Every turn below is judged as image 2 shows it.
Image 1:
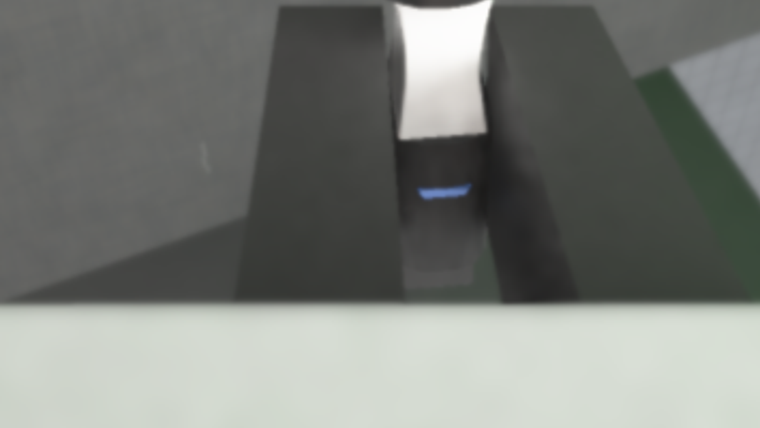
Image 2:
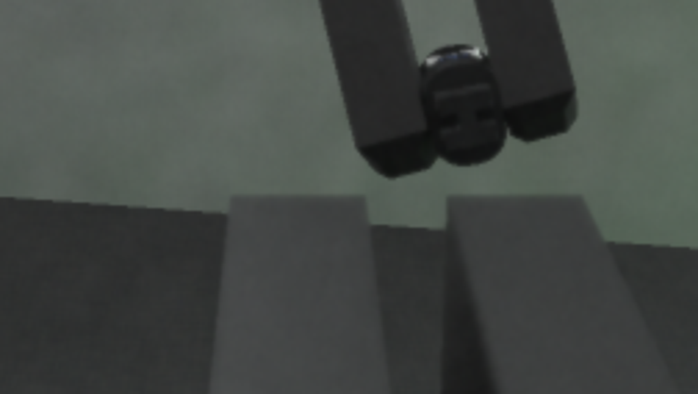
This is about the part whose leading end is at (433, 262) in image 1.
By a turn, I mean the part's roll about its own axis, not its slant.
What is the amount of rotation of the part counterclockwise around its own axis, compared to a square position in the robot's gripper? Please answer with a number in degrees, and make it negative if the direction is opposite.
-5

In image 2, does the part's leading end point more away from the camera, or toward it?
Toward

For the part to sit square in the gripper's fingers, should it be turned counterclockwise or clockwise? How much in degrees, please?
5 deg counterclockwise
